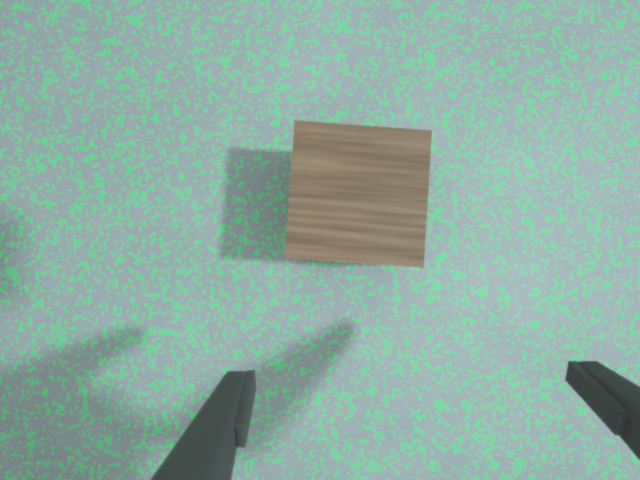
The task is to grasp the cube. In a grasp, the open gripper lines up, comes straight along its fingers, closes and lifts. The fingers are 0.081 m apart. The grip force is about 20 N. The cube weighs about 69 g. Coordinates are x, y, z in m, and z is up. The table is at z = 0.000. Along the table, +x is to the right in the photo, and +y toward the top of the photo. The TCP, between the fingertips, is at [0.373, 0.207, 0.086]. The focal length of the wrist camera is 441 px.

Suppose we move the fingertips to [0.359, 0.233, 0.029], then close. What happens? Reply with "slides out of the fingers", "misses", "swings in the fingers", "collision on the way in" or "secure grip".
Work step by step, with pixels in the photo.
Open fingertips: [239, 269] and [445, 264]
Their height above the table: 0.029 m
Way in: clear.
The fingers overlap it by 0.009 m from their tips.
They meet a corner or a slope.
That's too steep for friction to hold.
Answer: slides out of the fingers

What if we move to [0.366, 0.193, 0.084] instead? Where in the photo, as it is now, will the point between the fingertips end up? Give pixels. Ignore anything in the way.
[380, 423]

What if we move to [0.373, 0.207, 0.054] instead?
[390, 348]

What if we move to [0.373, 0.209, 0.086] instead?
[411, 366]

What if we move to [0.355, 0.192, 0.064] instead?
[334, 404]

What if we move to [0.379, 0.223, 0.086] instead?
[433, 313]
